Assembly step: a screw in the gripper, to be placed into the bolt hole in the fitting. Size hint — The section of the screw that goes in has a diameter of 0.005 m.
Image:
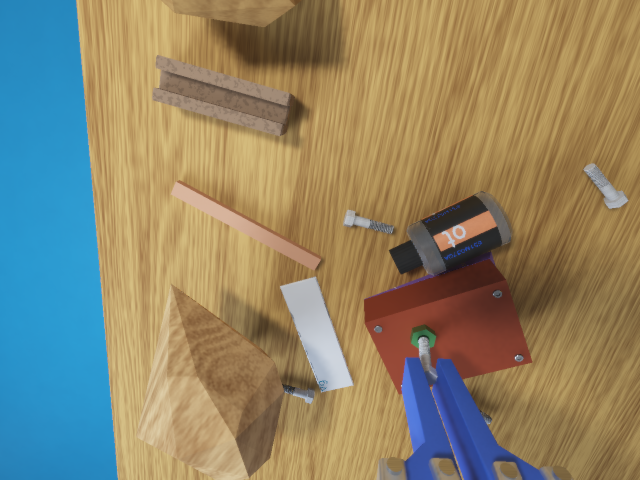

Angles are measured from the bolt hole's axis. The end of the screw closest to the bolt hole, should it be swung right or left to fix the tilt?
It should be swung left.
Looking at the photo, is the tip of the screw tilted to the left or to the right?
To the right.
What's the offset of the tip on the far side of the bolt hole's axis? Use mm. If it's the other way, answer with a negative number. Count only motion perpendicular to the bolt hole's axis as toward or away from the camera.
0.2
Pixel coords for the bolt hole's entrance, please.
(423, 339)
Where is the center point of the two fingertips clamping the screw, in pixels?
(425, 375)
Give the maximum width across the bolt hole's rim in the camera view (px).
12 px
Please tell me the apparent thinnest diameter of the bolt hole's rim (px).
10 px
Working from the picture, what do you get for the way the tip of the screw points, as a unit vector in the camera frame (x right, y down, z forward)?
[0.22, -0.38, 0.90]
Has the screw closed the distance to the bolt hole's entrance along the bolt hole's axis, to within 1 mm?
Yes
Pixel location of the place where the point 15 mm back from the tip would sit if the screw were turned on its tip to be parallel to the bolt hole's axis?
(429, 362)
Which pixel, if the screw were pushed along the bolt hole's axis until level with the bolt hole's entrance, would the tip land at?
(423, 340)
